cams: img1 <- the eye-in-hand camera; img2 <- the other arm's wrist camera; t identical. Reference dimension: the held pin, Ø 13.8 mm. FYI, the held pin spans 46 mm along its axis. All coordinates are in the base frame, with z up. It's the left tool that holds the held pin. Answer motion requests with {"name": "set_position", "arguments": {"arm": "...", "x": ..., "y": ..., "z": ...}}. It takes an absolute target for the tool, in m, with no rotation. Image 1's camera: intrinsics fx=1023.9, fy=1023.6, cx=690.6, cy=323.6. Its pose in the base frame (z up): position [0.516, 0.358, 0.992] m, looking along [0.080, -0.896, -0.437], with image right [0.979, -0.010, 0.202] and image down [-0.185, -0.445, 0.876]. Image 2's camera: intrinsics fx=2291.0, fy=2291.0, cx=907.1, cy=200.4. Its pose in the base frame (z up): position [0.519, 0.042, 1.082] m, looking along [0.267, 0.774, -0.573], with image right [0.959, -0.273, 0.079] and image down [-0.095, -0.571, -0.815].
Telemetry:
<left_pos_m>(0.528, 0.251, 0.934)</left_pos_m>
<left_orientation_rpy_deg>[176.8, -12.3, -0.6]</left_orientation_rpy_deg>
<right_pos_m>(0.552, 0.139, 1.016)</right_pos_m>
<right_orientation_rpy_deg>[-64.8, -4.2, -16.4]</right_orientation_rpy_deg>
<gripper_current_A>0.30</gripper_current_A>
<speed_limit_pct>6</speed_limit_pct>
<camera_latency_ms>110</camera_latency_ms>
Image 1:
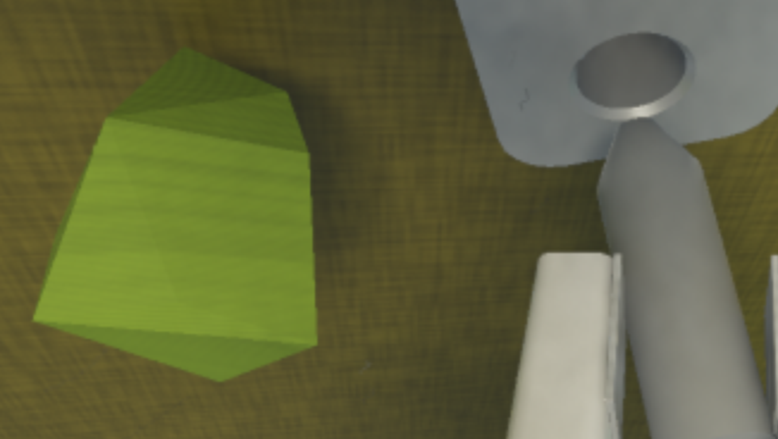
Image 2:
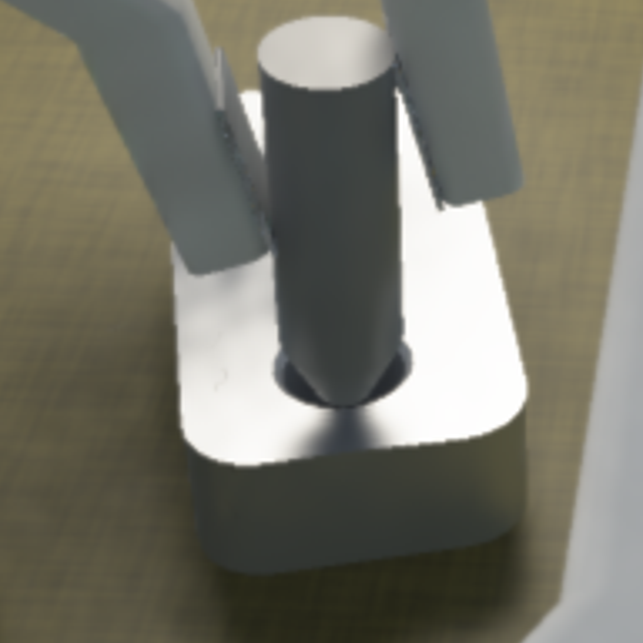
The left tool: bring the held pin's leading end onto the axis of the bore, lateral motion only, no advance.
{"name": "set_position", "arguments": {"arm": "left", "x": 0.528, "y": 0.258, "z": 0.934}}
